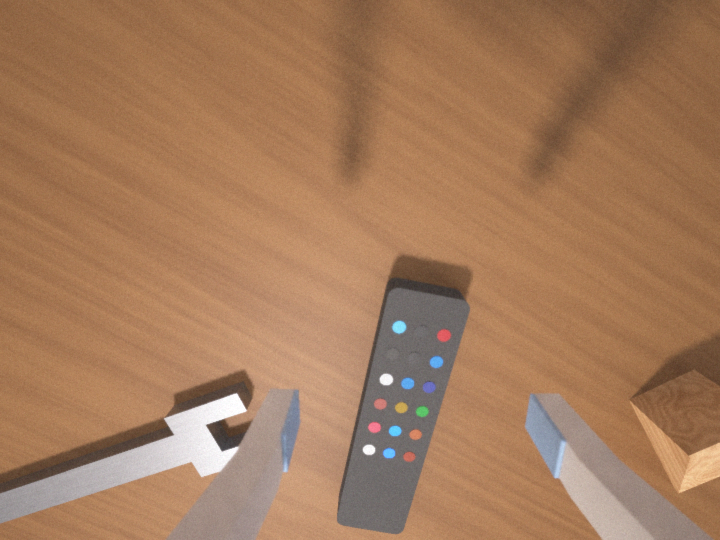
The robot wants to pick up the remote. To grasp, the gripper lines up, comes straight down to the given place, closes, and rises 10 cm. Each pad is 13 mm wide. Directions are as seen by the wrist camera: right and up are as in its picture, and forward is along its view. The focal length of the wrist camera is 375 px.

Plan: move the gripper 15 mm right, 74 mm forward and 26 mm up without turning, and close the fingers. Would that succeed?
Yes

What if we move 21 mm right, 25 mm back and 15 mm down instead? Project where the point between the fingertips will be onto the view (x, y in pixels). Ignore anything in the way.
(504, 500)

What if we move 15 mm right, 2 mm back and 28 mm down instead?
(458, 496)

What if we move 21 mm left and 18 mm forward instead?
(351, 390)

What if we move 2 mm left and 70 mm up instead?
(406, 197)

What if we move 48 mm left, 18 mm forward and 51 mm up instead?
(277, 256)

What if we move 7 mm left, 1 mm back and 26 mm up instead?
(391, 328)

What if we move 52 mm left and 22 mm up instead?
(254, 341)

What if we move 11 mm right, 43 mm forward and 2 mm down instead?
(423, 377)
